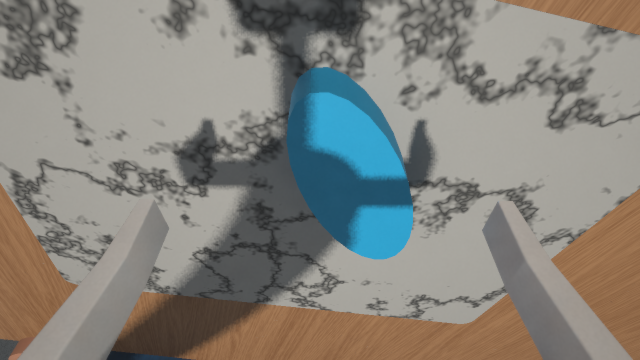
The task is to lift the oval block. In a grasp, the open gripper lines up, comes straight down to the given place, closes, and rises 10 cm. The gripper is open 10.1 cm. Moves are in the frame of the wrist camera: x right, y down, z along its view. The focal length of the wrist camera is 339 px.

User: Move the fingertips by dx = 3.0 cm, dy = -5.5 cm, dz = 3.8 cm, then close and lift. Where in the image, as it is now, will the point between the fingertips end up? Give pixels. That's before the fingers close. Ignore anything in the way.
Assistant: (395, 74)

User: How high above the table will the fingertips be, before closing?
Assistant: 1.2 cm

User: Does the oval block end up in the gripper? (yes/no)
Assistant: no
